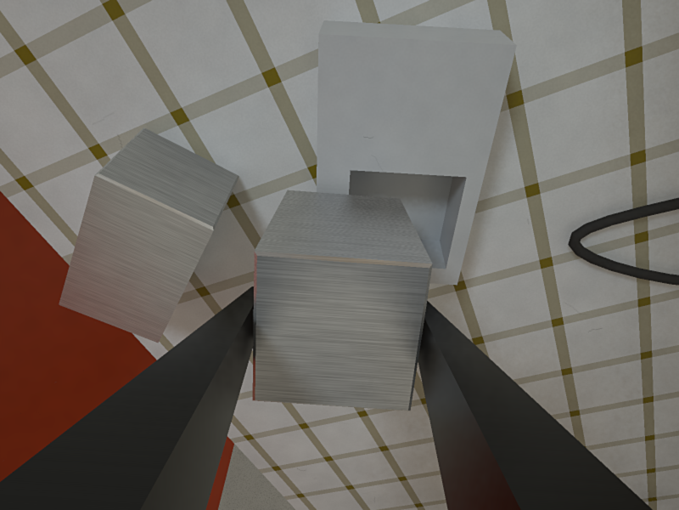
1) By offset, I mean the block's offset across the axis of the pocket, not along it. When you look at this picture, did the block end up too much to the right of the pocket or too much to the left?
left
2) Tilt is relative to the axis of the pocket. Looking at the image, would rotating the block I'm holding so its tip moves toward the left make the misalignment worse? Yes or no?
Yes
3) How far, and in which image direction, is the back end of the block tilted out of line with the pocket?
3° to the right
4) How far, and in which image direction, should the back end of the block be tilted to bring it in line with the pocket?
3° to the left
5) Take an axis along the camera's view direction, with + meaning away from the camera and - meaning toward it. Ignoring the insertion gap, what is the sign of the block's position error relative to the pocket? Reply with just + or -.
+
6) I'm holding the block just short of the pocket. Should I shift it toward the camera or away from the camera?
I should shift it toward the camera.
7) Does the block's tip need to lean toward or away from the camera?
It needs to lean toward the camera.
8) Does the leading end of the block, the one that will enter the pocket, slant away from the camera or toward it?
away
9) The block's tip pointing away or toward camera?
away
